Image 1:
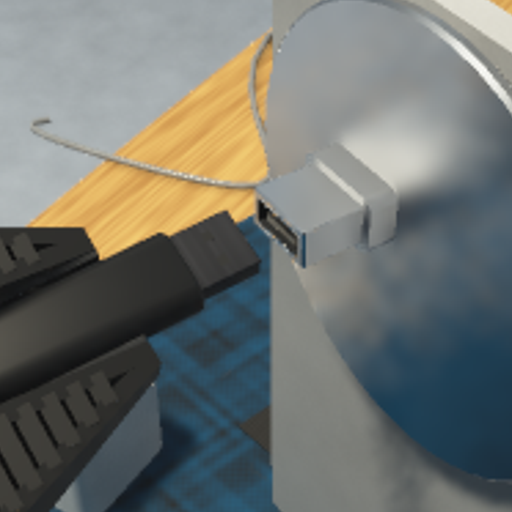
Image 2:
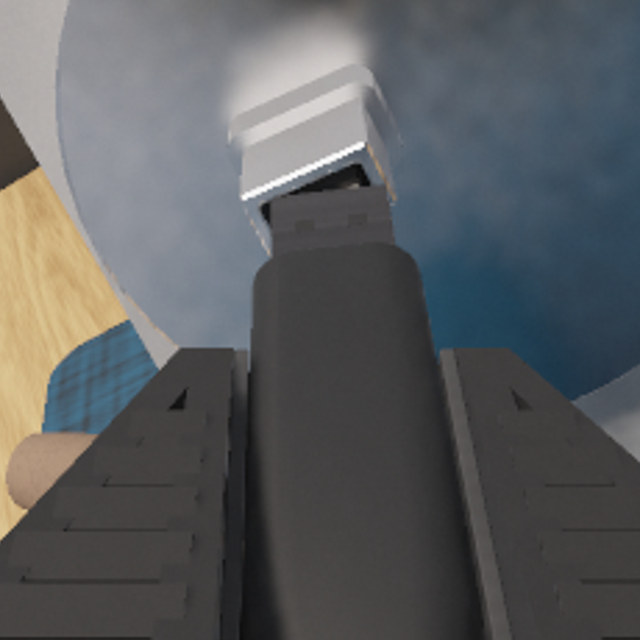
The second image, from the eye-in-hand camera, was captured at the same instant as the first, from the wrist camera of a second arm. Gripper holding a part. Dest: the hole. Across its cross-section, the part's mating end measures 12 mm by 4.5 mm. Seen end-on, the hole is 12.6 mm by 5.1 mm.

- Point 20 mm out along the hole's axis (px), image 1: (181, 269)
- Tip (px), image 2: (331, 207)
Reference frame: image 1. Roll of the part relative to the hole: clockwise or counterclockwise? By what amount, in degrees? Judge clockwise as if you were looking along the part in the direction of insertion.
18° clockwise
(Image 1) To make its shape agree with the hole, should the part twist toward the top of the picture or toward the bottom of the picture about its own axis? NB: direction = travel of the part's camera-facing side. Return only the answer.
Up
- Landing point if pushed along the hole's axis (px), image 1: (286, 222)
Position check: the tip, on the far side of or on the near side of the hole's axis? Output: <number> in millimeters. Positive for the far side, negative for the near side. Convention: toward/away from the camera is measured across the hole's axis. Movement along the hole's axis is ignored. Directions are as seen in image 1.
-4.2
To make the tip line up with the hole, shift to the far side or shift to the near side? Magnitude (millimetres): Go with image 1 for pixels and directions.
4.2 mm to the far side
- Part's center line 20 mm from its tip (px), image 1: (141, 290)
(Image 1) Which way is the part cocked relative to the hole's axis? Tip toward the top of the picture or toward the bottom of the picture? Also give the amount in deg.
2° up
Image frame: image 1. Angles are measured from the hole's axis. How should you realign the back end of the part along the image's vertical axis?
Tilt it up
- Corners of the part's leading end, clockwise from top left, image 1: (226, 208), (261, 260), (260, 273), (225, 221)
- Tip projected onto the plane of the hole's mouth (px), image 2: (327, 168)
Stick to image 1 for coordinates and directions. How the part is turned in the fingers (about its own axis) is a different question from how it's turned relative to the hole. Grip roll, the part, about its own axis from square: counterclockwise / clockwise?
Counterclockwise
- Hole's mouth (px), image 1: (277, 227)
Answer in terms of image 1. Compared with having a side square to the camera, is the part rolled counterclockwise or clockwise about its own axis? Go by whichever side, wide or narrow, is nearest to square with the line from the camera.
Counterclockwise
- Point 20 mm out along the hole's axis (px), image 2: (324, 302)
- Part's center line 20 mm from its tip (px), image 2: (340, 342)
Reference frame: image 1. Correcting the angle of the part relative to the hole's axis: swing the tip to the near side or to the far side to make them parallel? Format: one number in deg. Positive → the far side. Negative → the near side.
+7
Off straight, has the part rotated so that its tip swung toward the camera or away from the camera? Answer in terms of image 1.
Toward the camera
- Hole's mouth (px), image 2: (318, 202)
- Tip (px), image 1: (243, 240)
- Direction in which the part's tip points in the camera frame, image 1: [0.83, -0.43, 0.37]
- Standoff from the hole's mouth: 9.1 mm
